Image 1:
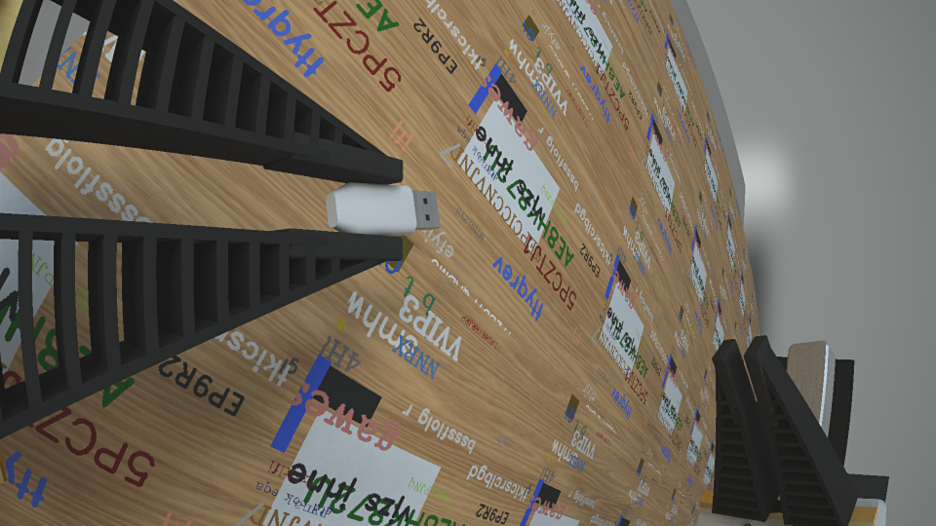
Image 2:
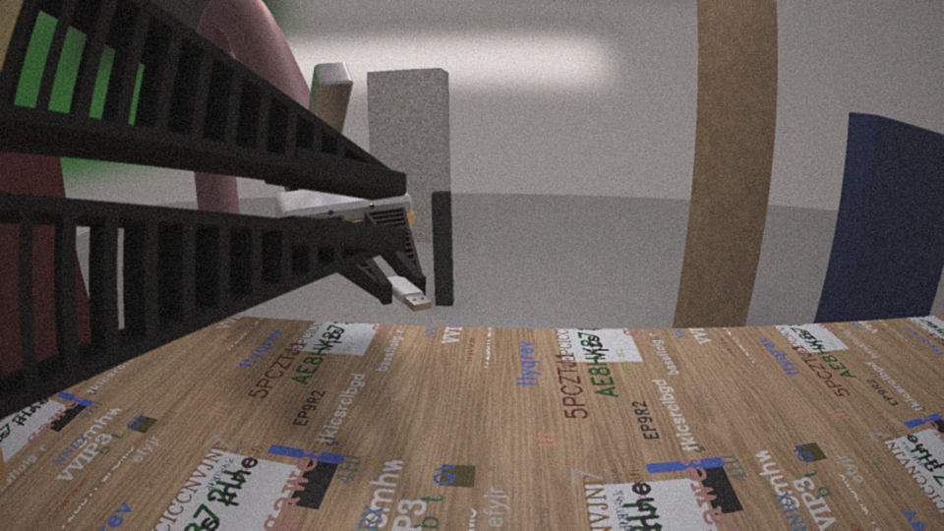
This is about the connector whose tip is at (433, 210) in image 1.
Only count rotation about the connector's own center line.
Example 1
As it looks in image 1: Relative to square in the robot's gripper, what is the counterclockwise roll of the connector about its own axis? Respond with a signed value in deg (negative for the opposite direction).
6

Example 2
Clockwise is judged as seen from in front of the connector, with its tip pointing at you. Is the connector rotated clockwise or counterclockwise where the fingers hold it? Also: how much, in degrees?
6 degrees clockwise
